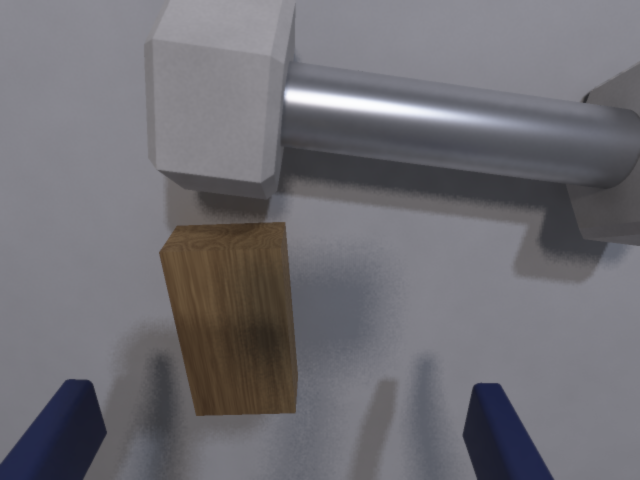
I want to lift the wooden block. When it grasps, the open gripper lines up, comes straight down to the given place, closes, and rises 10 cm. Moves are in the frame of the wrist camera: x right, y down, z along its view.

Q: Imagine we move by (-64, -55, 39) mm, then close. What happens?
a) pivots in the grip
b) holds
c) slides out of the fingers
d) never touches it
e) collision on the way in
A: e

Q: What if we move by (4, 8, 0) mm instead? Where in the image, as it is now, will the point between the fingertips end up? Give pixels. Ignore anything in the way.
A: (296, 439)

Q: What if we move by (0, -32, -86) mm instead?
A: (216, 414)
